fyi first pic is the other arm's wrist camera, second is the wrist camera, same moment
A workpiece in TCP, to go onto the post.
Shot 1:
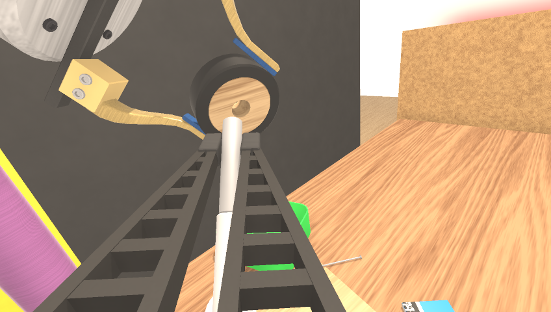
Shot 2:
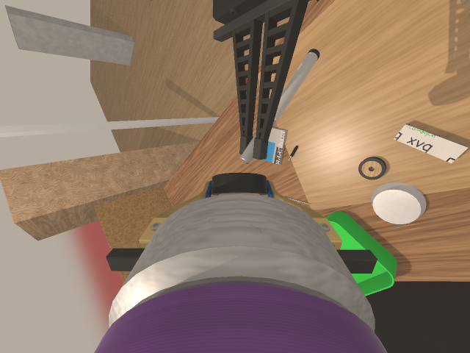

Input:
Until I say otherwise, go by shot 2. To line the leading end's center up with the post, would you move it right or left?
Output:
left

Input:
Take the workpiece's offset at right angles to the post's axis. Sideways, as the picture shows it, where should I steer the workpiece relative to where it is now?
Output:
Further left

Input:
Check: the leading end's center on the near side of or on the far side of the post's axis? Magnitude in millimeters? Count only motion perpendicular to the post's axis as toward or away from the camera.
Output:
far side, 7.2 mm

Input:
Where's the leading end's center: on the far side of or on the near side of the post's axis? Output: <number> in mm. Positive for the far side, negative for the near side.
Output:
+7.2

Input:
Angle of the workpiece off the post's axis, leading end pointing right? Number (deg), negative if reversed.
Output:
-33

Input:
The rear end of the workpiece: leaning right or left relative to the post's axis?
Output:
right

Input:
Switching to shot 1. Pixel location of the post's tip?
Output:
(232, 121)

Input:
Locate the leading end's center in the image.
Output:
(241, 108)

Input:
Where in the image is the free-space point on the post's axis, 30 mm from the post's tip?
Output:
(234, 66)

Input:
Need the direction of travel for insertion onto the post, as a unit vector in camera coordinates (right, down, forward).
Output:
[0.05, 0.92, -0.38]

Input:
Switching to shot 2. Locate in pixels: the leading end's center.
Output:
(239, 177)

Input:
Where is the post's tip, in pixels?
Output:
(244, 161)

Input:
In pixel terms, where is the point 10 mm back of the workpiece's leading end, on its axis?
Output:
(239, 190)

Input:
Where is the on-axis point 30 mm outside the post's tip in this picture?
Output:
(222, 194)

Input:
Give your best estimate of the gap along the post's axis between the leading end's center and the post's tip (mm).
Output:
11.2 mm

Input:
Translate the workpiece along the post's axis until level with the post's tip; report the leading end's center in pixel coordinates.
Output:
(246, 165)

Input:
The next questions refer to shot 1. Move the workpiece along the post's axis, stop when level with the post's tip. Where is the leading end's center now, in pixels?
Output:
(241, 129)
